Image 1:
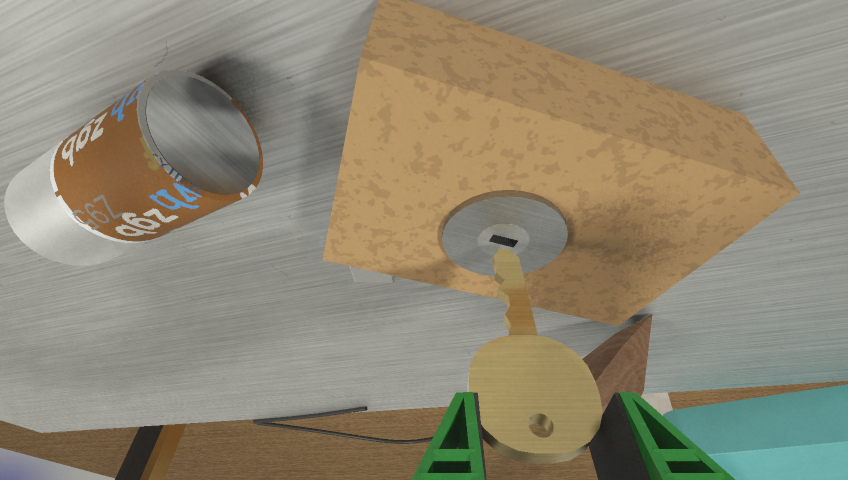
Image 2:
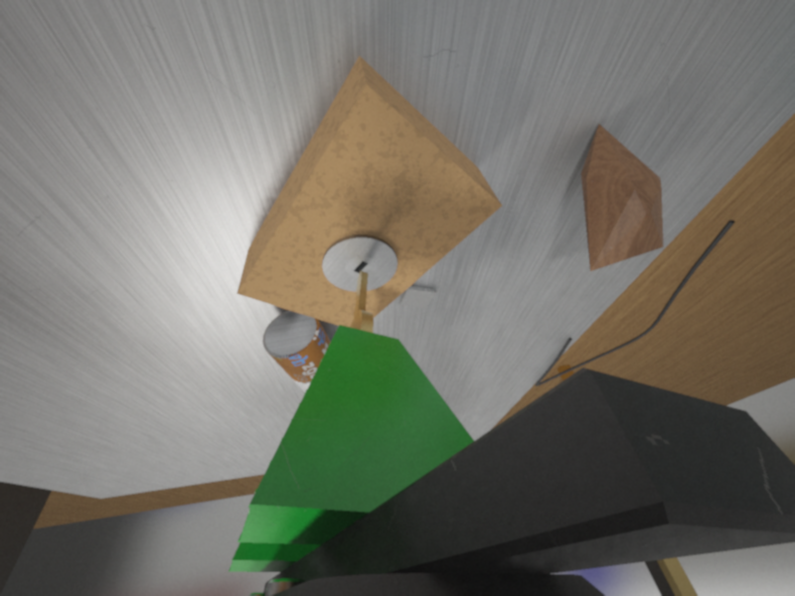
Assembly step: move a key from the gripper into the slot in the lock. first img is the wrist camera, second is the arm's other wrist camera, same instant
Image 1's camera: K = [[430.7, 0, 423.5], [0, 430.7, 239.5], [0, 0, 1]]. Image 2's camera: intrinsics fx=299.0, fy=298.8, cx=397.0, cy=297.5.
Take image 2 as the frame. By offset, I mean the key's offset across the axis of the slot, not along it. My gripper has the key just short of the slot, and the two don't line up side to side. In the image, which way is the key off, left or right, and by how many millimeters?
Right, 0.6 mm

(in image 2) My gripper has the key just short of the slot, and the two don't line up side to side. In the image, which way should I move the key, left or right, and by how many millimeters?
Left, 0.6 mm

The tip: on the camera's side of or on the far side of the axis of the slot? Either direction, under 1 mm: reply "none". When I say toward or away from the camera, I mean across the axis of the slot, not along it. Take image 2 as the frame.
none

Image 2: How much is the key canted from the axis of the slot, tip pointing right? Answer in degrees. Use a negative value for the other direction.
7

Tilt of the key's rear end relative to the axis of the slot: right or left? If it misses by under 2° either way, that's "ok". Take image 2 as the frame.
left

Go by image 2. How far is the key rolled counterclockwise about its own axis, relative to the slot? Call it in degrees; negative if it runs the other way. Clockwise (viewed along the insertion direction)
17

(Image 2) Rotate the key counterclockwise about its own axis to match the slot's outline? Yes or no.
no

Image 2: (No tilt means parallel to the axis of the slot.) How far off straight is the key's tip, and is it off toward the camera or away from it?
7°, away from the camera

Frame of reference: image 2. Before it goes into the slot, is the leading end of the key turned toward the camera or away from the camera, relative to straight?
away
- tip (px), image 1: (502, 252)
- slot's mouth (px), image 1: (503, 240)
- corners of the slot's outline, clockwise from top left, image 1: (493, 234), (518, 240), (513, 247), (488, 241)
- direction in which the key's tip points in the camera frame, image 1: [0.00, -0.66, 0.76]
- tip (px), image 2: (362, 273)
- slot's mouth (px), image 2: (360, 267)
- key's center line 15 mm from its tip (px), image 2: (360, 299)
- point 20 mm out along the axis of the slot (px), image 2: (364, 306)
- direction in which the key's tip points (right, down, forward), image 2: [-0.02, -0.69, 0.72]
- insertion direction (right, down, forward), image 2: [-0.14, -0.77, 0.63]
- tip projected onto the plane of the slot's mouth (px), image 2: (362, 267)
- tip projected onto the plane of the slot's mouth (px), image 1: (502, 242)
